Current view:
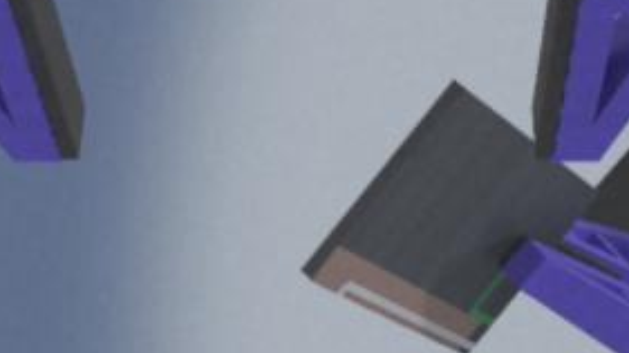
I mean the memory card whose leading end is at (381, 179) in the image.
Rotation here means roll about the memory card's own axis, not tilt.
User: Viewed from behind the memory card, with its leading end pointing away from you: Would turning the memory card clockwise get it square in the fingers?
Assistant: no

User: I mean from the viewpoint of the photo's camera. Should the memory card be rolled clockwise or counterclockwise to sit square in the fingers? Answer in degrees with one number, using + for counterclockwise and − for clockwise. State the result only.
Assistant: -5

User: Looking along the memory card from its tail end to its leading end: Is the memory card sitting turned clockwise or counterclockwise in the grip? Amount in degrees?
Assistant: 5 degrees clockwise
